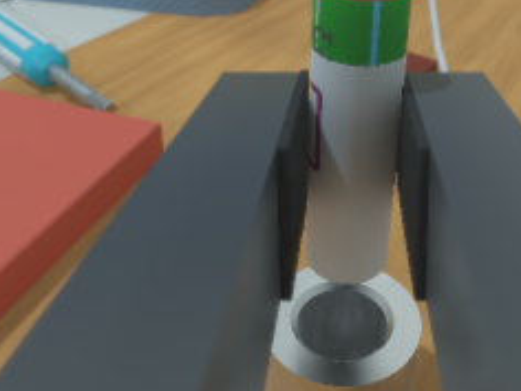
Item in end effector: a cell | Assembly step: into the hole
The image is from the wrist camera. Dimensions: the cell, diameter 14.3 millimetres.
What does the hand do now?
Move the cell 1.2 mm toward the camera. Then slide it straight in.

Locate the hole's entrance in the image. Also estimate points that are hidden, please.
(342, 318)

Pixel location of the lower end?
(346, 255)

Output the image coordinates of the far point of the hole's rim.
(344, 284)

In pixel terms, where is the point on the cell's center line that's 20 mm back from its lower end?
(352, 158)

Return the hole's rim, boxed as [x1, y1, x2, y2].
[296, 284, 387, 355]

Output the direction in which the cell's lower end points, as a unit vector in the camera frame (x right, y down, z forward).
[-0.05, 0.91, 0.41]

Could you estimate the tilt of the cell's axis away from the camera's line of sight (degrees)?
49

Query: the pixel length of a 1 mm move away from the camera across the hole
4.3

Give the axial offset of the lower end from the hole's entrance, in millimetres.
13.1

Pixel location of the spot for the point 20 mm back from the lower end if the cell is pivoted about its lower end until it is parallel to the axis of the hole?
(352, 158)

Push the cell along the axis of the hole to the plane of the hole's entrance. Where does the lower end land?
(343, 312)

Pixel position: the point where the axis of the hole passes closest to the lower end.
(345, 260)
